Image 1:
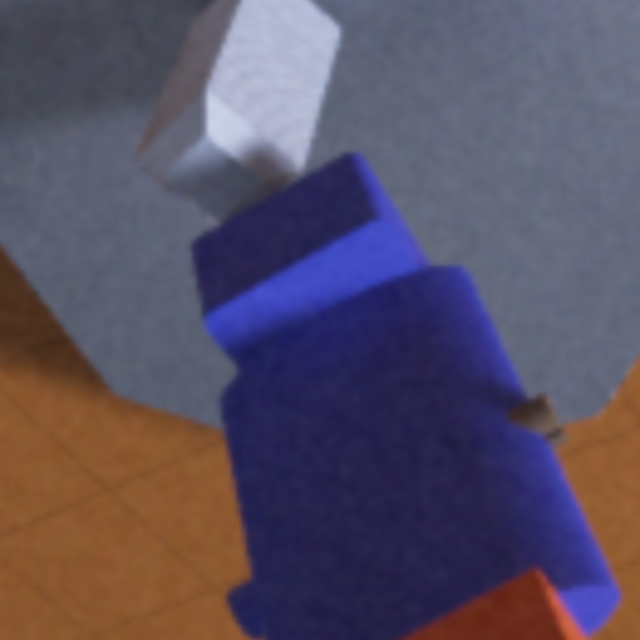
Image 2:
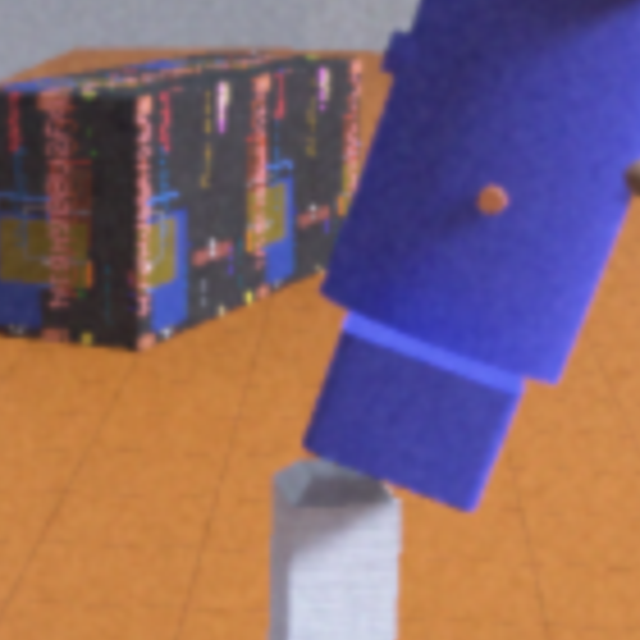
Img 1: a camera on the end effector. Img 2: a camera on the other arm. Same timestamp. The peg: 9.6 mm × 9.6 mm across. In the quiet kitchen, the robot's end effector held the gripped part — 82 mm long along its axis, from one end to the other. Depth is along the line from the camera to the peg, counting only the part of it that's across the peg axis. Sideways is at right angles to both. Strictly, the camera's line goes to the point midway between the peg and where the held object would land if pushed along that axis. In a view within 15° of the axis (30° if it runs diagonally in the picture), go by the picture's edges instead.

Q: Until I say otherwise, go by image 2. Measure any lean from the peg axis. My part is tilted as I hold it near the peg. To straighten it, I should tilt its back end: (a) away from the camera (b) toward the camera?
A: a
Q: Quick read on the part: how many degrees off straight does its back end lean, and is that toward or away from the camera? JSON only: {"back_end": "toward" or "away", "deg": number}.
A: {"back_end": "toward", "deg": 5}
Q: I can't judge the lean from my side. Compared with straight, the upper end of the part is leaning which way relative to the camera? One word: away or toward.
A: toward
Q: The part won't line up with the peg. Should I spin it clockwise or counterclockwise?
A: Spin it 19° counterclockwise.
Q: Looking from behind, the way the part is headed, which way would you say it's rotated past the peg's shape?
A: Clockwise.
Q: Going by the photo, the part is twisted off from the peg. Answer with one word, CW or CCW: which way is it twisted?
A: CW
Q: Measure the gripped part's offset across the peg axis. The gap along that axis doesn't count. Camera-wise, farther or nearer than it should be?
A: Nearer
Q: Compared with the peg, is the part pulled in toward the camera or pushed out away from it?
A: Pulled in
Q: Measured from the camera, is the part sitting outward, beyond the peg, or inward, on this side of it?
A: Inward
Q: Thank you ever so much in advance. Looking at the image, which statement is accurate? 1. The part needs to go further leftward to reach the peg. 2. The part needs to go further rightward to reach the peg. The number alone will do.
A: 1
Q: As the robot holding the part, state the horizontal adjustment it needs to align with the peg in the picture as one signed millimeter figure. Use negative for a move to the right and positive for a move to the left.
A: +5.0 mm
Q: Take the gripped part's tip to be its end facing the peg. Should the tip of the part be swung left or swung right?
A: It should be swung right.
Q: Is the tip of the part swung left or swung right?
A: It's swung left.
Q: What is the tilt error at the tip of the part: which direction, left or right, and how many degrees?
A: Left, 17°
